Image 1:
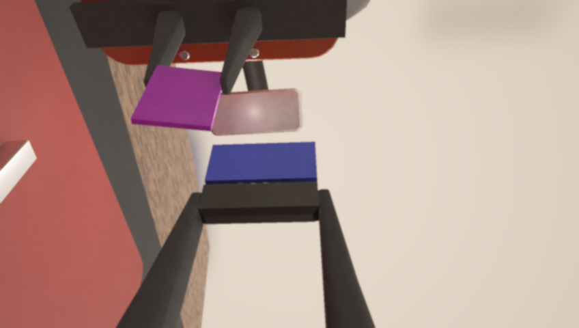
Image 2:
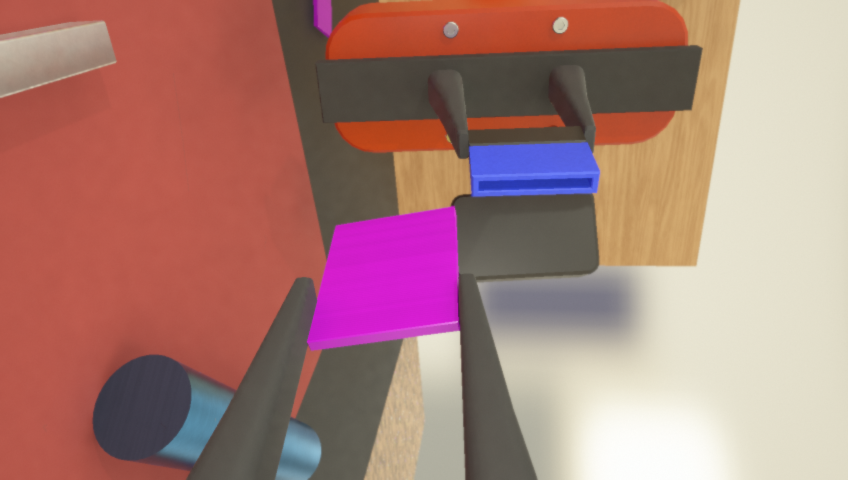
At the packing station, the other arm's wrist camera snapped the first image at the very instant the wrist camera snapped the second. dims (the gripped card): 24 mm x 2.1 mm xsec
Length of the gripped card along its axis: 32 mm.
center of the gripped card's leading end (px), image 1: (171, 125)
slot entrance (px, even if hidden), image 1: (264, 149)
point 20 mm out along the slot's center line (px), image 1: (268, 106)
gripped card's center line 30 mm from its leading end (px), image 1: (190, 73)
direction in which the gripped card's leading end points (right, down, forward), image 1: [-0.01, 0.69, -0.73]
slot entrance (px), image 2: (535, 185)
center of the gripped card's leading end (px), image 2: (395, 219)
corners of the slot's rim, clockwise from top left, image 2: (478, 181), (592, 178), (591, 188), (478, 191)
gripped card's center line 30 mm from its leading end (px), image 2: (383, 327)
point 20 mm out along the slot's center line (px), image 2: (548, 239)
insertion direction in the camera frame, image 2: [0.02, -0.59, 0.81]
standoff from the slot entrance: 14 mm
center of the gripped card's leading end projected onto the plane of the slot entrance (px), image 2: (399, 183)
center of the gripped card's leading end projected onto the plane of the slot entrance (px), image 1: (159, 157)
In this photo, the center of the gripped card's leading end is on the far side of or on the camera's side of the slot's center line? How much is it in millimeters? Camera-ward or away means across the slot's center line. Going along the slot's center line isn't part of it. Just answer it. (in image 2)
camera's side, 3 mm
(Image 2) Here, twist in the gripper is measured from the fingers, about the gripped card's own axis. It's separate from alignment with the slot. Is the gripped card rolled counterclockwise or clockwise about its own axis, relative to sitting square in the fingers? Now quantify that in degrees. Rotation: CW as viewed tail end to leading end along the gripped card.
counterclockwise, 9.2°
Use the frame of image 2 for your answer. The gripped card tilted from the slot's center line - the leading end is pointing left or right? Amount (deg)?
0.0°
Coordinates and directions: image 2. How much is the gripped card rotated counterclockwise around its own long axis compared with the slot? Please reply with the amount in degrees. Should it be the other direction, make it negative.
9.2
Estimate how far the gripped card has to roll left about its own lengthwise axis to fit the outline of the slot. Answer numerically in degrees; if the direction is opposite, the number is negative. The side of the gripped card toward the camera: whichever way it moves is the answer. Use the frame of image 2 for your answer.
-9.2
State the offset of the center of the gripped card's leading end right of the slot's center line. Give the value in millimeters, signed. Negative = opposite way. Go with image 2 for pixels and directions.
-29
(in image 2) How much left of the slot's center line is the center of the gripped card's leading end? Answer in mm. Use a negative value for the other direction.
29
